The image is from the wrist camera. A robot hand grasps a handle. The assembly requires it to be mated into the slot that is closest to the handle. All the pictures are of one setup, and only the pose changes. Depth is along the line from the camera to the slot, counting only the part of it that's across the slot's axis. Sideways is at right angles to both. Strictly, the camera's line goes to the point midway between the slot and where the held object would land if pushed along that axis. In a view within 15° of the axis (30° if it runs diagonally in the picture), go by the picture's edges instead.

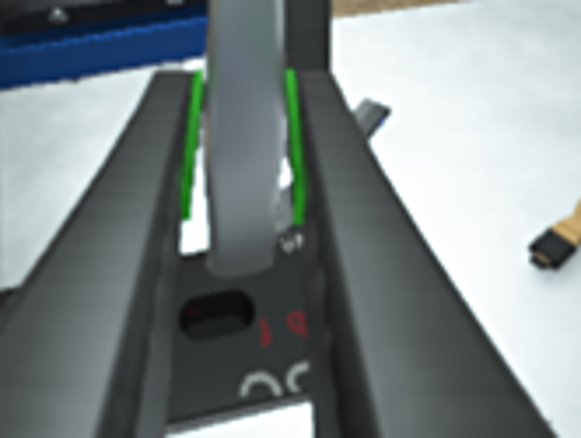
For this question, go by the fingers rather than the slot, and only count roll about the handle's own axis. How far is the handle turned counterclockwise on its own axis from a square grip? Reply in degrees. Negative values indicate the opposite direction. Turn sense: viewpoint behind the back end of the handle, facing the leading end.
+12.1
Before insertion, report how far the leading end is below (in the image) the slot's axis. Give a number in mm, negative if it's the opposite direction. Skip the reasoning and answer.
-4.4
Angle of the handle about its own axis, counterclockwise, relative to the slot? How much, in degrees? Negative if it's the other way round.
-0.7
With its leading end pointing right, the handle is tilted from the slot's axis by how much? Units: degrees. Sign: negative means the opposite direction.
+1.6
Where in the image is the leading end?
[241, 268]

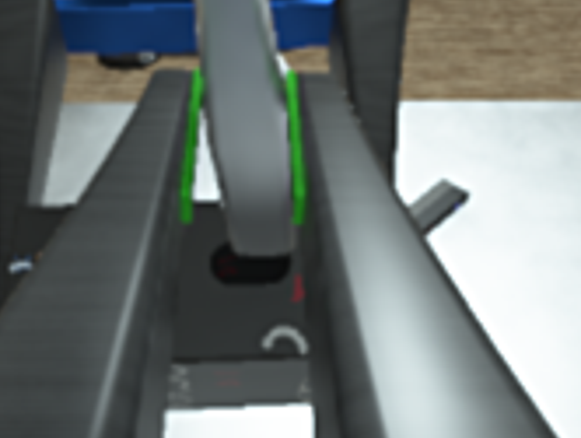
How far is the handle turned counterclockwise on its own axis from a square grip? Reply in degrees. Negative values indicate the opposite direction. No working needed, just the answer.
+0.1
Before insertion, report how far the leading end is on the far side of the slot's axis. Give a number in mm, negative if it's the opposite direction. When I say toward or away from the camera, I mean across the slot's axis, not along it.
-0.7
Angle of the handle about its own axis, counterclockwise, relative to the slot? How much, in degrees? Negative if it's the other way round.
-3.2
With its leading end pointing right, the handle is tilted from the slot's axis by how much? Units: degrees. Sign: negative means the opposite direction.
+3.9
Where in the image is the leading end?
[264, 247]

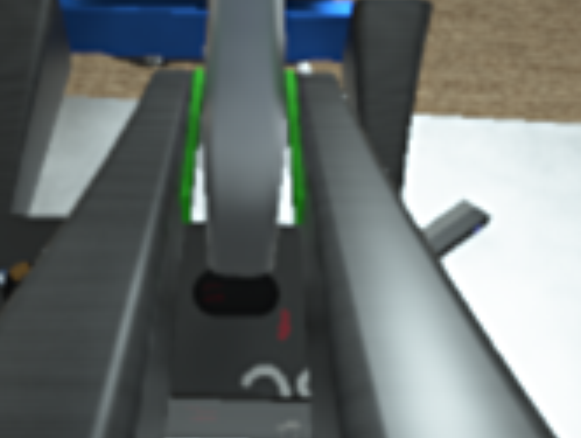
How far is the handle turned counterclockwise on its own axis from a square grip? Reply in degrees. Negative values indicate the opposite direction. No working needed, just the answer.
0.0
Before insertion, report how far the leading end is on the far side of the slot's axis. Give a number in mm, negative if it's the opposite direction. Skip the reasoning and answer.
+3.7
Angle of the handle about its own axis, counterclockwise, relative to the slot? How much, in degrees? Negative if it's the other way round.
+0.9
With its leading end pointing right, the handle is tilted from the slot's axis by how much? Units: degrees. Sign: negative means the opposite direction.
0.0
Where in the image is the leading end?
[241, 268]

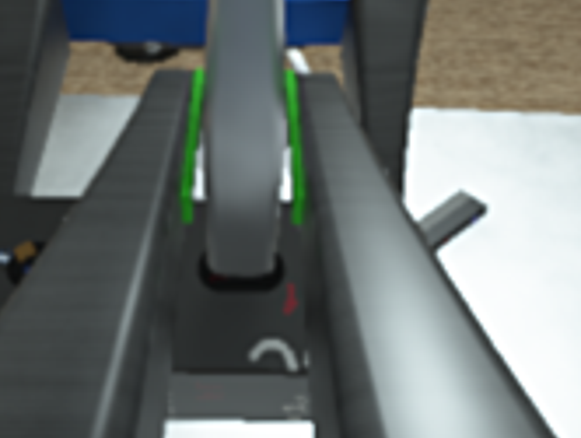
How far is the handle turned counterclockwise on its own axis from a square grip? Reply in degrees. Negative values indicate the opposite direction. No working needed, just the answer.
0.0
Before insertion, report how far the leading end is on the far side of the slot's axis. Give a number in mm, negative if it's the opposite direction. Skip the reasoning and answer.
0.0
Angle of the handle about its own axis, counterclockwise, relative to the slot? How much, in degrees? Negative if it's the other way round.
0.0
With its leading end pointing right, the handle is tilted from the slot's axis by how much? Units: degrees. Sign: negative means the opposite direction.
0.0
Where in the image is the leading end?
[241, 268]

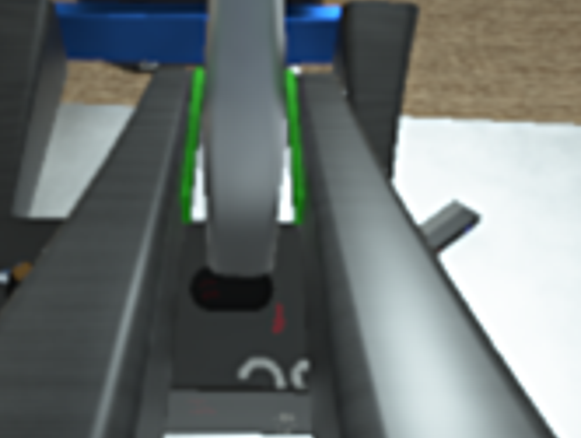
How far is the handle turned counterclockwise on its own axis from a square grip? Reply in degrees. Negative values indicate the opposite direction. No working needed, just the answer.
0.0
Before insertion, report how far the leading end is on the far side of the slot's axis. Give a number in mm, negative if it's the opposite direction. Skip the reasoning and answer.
+1.0
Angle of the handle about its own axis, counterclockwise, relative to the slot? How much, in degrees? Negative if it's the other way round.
0.0
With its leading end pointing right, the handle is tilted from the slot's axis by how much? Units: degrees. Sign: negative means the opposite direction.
+0.1
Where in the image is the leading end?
[241, 268]

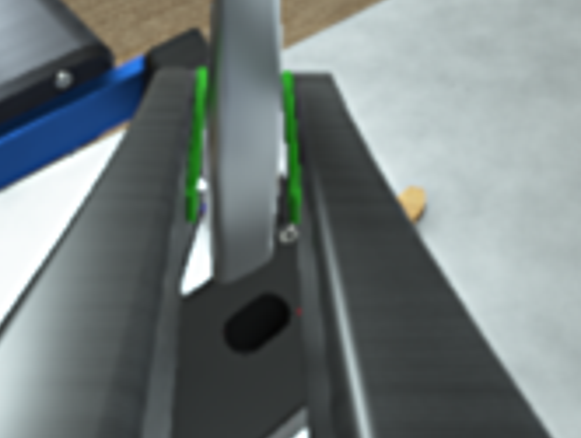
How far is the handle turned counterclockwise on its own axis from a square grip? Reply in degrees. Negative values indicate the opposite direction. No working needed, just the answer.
+28.6
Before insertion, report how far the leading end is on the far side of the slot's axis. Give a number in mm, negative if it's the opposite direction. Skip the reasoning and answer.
-3.5
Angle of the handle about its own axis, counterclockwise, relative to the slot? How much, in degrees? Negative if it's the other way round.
-10.8
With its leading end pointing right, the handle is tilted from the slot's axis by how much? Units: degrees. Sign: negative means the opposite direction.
+6.1
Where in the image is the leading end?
[241, 268]

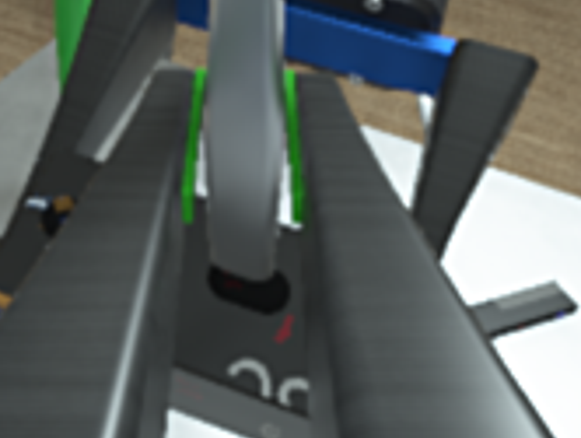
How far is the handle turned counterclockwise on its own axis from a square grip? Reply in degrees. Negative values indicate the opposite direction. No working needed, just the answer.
-18.8
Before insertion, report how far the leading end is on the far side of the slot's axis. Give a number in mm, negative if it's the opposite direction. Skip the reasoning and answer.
+1.4
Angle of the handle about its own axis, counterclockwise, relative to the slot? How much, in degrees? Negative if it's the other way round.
0.0
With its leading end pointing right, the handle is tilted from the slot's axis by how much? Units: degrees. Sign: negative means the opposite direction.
0.0
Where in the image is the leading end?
[241, 268]

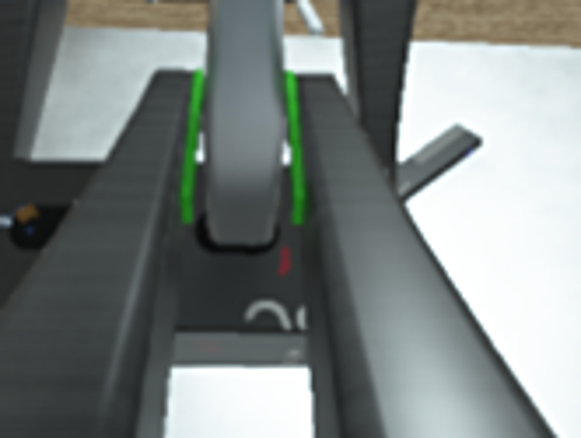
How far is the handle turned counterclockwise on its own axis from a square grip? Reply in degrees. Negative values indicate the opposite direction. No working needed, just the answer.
0.0
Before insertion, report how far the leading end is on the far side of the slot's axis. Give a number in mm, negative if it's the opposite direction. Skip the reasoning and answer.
-1.2
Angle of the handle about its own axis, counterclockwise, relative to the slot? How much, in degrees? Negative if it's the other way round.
0.0
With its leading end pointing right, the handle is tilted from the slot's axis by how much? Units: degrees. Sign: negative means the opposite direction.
0.0
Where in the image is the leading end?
[241, 236]
